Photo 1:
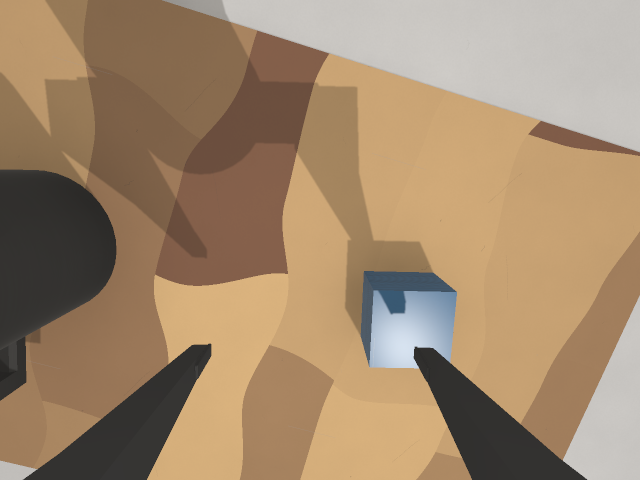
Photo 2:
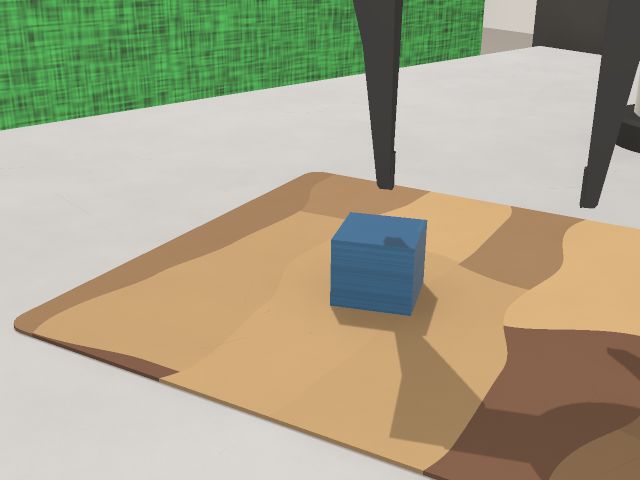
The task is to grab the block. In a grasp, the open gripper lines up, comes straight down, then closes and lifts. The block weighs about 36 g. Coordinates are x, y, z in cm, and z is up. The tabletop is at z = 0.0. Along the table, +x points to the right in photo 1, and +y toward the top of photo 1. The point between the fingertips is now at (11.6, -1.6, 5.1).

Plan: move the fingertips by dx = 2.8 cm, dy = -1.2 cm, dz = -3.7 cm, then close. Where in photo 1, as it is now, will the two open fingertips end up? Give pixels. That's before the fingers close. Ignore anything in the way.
(292, 336) and (449, 338)

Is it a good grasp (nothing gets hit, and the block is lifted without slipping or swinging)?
Yes.

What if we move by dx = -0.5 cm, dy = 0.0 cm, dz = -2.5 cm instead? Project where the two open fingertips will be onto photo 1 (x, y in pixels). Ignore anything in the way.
(216, 322) and (388, 325)

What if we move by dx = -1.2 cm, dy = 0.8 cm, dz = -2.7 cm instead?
(199, 304) and (371, 307)

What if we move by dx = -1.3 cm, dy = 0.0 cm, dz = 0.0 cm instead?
(176, 349) and (379, 352)

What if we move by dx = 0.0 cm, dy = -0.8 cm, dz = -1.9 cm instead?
(225, 346) and (401, 349)

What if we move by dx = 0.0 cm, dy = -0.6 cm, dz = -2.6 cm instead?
(228, 334) and (397, 337)

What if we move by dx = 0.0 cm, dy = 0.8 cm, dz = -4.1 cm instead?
(235, 294) and (391, 296)
